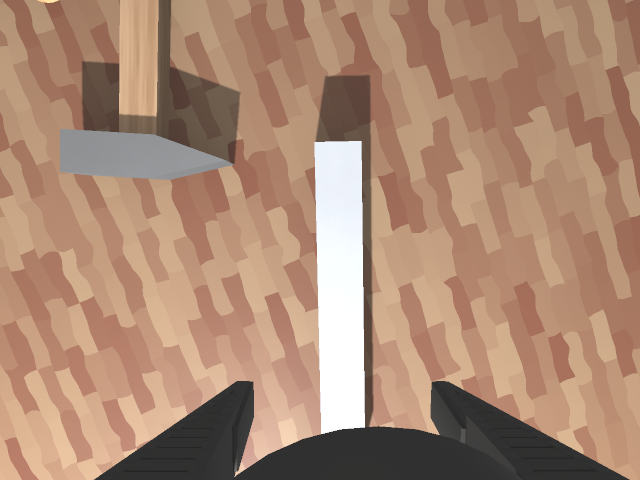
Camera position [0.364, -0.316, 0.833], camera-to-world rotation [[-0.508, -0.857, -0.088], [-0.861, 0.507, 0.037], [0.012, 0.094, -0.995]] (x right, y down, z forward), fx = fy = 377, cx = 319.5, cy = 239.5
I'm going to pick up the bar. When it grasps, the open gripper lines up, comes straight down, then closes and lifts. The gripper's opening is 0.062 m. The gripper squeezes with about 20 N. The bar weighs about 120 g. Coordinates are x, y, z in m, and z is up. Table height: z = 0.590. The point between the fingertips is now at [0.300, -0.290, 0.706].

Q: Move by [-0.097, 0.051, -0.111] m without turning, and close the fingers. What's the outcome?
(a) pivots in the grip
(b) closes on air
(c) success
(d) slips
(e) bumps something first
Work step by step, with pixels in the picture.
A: Open fingertips: [291, 469] and [383, 469]
Their height above the table: 0.005 m
Way in: clear.
The fingers overlap it by 0.018 m from their tips.
Width at the pads: 0.026 m
Once gripped, the pads press on it head-on.
Weight: about 120 g
Center of mass: [339, 315], 0.104 m horizontally from the middle of where it's gripped
The pads can hold that.
Answer: c

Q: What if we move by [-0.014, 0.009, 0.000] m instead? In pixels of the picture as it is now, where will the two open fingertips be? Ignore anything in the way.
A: [253, 444] and [427, 444]

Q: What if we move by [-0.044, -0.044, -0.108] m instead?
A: [376, 334] and [472, 335]
